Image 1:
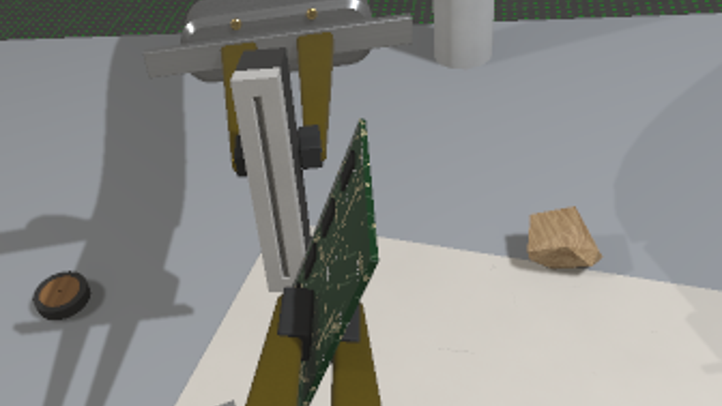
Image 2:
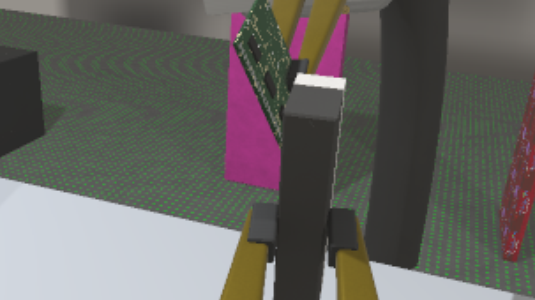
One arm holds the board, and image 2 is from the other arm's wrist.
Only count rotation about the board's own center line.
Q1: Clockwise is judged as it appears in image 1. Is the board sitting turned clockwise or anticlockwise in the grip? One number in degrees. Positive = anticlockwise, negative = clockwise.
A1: -14
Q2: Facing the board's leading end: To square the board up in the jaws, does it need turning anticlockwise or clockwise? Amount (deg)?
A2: Clockwise, 14°
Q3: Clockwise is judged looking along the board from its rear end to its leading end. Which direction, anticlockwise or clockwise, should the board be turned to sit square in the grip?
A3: Anticlockwise
